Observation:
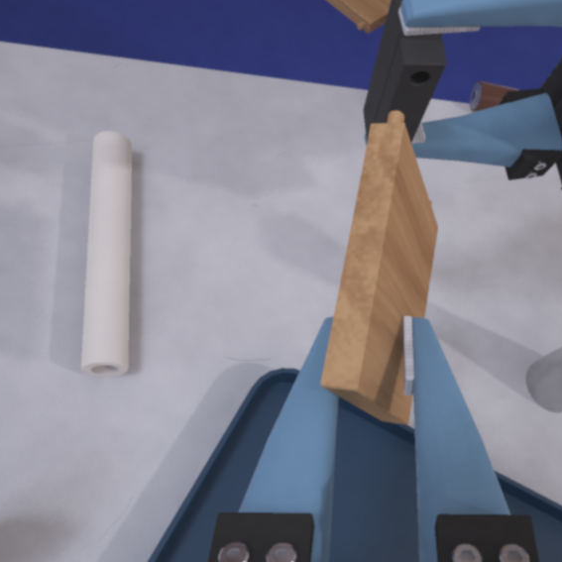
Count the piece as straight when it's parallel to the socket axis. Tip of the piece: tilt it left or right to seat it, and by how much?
Left by 15°

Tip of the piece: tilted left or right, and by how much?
Right by 15°

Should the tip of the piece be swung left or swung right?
It should be swung left.

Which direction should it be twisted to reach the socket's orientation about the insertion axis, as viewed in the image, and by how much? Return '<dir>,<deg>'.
clockwise,25

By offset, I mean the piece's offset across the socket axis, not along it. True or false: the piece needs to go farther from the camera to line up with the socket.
True

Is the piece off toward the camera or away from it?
toward

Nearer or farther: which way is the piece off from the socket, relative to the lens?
Nearer

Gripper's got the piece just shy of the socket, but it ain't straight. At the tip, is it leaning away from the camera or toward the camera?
Away

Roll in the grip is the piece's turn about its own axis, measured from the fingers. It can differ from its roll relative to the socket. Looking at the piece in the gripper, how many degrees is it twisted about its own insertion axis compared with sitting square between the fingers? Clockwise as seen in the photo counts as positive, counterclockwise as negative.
-15°

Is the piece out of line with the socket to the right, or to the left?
right

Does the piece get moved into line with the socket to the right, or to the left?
left

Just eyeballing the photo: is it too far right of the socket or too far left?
It's too far right.
